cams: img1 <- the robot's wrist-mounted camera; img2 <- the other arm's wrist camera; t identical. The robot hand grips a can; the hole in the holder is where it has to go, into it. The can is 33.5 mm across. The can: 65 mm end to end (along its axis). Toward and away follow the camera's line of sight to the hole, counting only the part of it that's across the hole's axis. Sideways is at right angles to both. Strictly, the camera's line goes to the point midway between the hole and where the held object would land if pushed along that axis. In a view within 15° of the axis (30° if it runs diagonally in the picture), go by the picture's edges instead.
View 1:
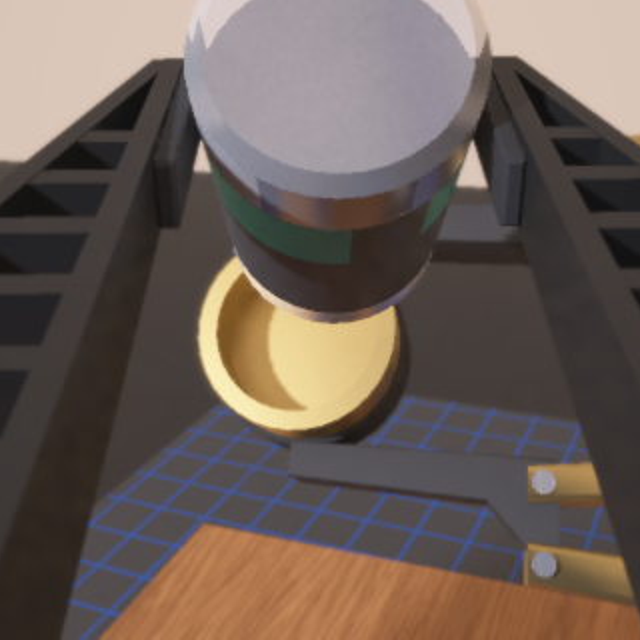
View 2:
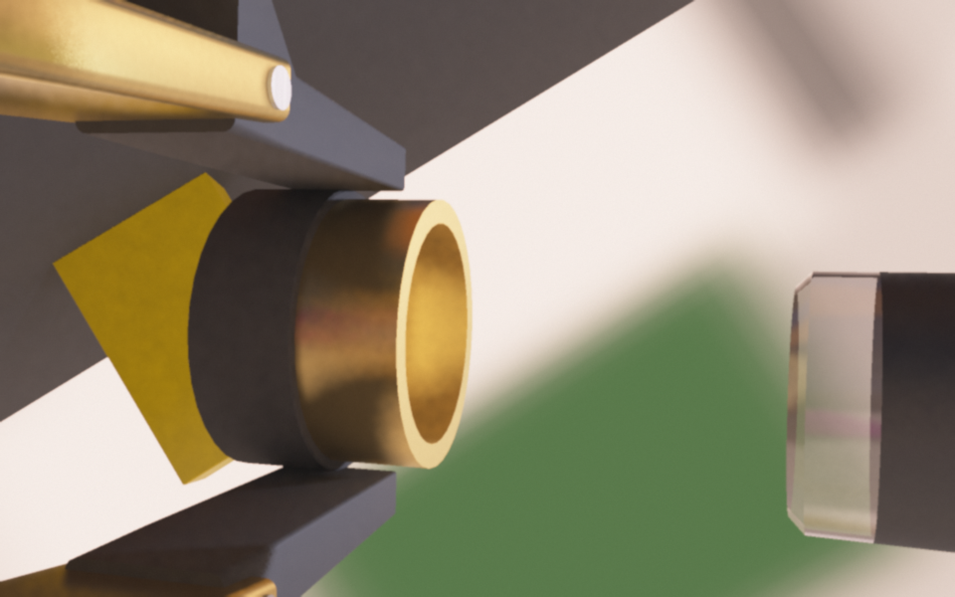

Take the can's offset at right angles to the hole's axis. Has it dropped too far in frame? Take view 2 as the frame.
Yes
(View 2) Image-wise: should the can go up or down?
Up
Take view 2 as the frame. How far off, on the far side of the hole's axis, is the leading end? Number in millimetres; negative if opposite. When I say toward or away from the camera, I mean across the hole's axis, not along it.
-14.0
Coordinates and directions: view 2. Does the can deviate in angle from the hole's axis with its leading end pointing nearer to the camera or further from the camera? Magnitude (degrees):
Further, 8°
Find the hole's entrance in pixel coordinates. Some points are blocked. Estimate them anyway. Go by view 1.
[296, 327]
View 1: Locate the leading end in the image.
[333, 226]
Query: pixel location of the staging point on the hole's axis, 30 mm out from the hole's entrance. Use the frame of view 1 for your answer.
[269, 291]
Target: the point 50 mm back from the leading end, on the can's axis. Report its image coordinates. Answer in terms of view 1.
[336, 101]
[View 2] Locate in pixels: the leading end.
[793, 400]
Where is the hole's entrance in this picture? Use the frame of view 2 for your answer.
[439, 333]
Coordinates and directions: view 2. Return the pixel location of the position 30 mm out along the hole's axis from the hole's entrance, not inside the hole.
[630, 341]
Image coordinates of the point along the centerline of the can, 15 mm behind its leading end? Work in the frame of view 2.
[921, 408]
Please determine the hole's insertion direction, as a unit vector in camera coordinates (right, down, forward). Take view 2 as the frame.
[-0.97, -0.03, 0.24]
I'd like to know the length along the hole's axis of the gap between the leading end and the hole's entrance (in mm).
52.0 mm
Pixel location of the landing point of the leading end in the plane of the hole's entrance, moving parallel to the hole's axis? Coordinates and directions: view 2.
[410, 379]
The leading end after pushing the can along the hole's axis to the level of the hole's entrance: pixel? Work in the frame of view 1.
[365, 302]
